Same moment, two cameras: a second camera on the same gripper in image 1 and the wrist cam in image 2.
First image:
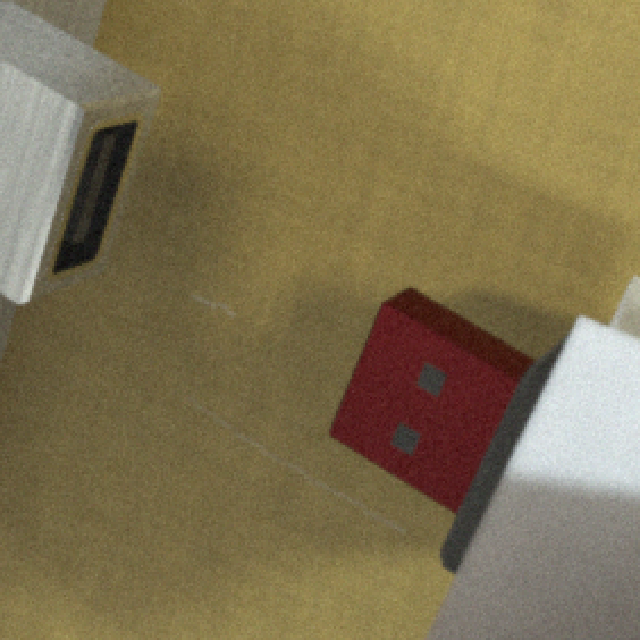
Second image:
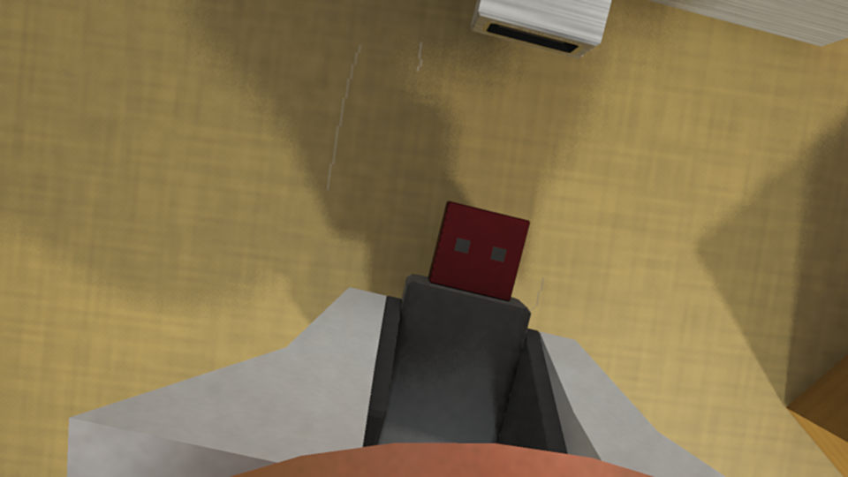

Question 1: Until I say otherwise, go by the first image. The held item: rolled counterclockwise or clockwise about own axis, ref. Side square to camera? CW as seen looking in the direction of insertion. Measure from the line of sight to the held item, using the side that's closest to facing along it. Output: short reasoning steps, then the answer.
Across its tip, its midline runs from (340, 425) to (395, 291)
Square to the camera, that would run from (323, 430) to (410, 290)
So it's rolled about 30° counterclockwise
=> counterclockwise

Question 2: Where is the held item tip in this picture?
(367, 359)

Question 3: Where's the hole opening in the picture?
(94, 197)

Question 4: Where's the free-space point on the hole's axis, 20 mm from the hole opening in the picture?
(308, 326)

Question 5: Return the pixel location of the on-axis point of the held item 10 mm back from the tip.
(482, 429)

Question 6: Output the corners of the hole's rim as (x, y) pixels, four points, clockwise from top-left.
(94, 129), (139, 118), (95, 259), (50, 275)

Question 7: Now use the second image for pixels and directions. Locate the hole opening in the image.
(531, 38)

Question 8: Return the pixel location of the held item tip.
(488, 210)

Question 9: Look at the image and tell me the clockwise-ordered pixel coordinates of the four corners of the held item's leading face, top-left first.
(446, 200), (449, 200), (531, 220), (524, 219)

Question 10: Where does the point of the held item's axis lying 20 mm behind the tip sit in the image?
(454, 343)

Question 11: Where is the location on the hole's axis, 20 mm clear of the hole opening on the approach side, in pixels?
(497, 176)

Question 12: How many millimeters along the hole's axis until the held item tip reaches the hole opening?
25.1 mm

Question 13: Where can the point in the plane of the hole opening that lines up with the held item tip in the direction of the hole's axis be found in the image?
(530, 38)

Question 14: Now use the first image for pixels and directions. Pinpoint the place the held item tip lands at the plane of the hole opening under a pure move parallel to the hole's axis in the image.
(97, 197)
